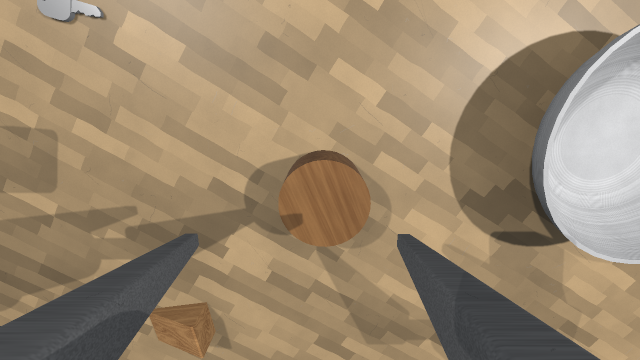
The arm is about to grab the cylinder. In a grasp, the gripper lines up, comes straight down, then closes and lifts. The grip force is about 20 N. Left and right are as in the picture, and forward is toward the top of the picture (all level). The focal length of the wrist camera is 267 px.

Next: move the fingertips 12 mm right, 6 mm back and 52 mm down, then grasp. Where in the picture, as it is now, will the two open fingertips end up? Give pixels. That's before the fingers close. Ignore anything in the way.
(252, 208) and (392, 208)

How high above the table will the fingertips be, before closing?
44 mm

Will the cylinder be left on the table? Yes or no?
Yes
